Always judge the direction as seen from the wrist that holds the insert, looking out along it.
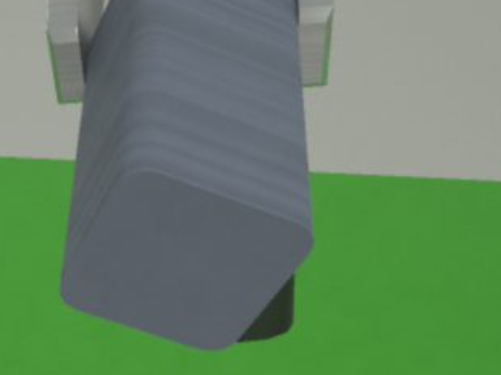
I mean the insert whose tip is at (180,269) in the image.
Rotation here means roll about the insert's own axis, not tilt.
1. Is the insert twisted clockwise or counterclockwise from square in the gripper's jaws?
Counterclockwise

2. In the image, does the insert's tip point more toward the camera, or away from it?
Toward
